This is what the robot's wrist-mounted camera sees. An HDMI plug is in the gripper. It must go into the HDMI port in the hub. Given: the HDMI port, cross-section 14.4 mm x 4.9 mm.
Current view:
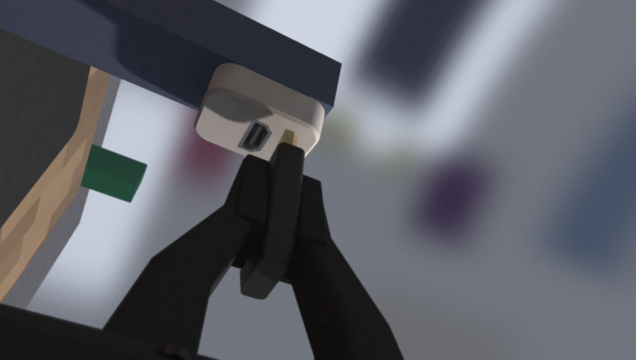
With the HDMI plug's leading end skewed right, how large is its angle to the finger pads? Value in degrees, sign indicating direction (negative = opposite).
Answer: -1.1

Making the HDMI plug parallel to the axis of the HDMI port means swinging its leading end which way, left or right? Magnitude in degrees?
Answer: right, 3.1°

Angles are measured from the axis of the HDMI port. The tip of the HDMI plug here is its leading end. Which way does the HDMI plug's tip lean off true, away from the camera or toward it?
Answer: Away

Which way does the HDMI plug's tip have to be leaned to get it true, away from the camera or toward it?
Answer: Toward

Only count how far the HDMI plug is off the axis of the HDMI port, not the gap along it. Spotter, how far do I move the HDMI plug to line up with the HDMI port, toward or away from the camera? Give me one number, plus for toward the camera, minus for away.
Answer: -5.5 mm

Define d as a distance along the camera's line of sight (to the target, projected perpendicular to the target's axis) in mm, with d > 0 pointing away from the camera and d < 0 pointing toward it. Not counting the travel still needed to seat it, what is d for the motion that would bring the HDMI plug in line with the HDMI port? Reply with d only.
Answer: 5.5

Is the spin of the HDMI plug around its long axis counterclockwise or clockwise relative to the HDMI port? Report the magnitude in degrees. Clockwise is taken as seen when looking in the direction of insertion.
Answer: counterclockwise, 2.0°
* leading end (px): (284, 147)
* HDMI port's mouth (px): (255, 137)
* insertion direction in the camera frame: [0.16, -0.82, 0.55]
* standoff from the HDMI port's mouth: 4.4 mm
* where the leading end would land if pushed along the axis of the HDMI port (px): (287, 135)
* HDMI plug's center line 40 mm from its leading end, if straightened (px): (252, 270)
